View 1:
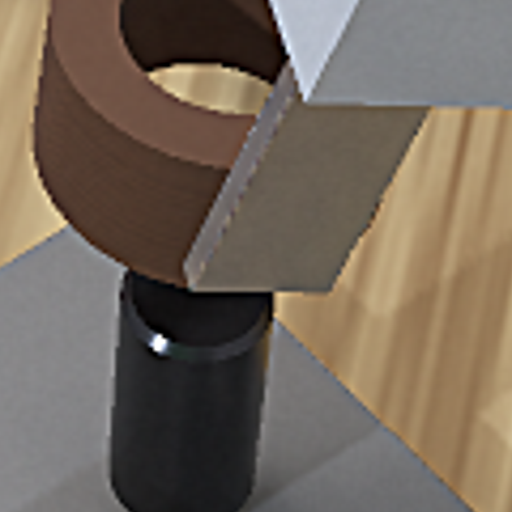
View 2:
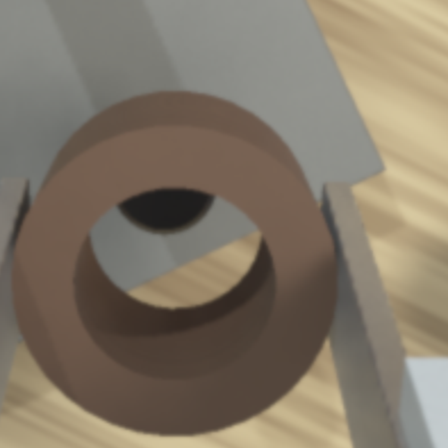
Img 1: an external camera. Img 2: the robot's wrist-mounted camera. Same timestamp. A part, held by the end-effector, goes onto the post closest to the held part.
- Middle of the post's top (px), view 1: (198, 291)
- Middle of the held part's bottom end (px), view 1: (209, 148)
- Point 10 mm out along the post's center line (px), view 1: (203, 237)
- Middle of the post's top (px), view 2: (164, 184)
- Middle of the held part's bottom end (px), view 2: (175, 226)
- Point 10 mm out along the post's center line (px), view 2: (163, 199)
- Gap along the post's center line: 23.2 mm
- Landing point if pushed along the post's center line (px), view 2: (176, 186)
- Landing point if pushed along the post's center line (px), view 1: (196, 277)

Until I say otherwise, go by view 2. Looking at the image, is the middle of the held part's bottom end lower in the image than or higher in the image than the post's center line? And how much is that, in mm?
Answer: 0.3 mm lower

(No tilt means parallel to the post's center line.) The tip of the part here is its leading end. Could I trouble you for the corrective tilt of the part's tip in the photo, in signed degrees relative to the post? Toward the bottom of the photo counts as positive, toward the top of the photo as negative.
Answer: +3.7°

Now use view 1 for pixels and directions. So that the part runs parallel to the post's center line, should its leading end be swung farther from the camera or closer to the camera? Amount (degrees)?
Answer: 1.1° farther

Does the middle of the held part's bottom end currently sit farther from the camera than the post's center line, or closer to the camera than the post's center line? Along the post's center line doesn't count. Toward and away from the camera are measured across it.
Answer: Farther

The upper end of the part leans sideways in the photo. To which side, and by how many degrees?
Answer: Right, 3.5°
